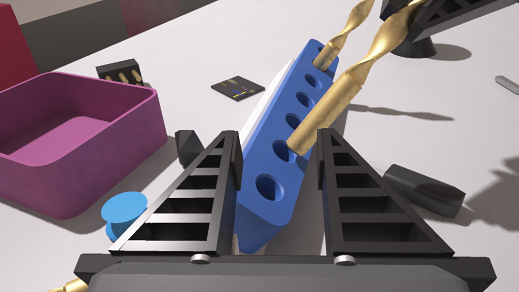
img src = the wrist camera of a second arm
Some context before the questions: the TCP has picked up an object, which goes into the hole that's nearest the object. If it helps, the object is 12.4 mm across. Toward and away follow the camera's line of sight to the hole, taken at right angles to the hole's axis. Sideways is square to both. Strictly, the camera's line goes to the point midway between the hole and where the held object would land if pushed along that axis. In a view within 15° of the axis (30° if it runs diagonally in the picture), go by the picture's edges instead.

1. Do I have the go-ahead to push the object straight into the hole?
Not yet. Tilt the object's rear end 17° toward the camera, pivoting on its leading end. Shift the object 3.4 mm left. Then push it straight in.

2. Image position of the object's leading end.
(294, 149)

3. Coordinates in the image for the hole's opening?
(284, 150)

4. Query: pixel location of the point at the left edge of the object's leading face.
(287, 143)

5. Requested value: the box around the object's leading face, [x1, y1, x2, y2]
[286, 143, 301, 155]

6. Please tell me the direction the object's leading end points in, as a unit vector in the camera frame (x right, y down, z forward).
[-0.58, 0.73, 0.36]

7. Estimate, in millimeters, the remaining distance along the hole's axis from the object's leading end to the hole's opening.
4.7 mm

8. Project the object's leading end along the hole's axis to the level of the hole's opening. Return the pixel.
(289, 154)
